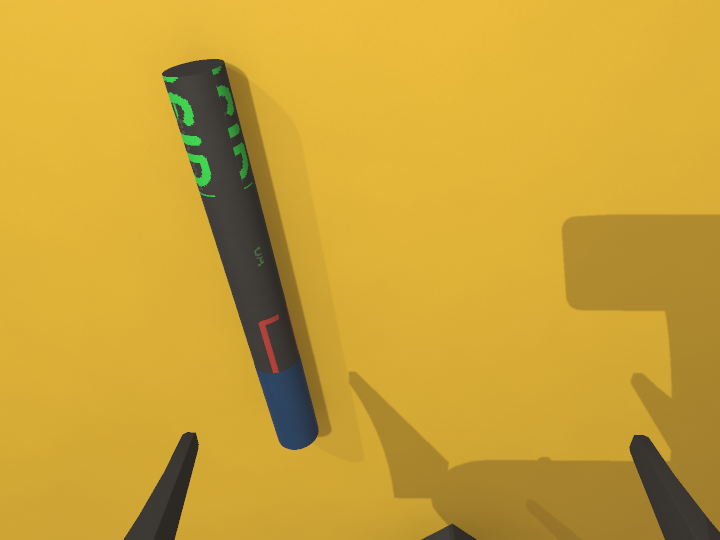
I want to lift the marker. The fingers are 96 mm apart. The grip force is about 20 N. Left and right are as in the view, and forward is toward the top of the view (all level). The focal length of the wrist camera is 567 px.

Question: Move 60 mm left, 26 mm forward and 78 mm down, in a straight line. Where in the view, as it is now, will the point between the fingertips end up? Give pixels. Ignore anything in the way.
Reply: (209, 180)

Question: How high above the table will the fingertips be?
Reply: -5 mm

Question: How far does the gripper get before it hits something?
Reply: About 96 mm
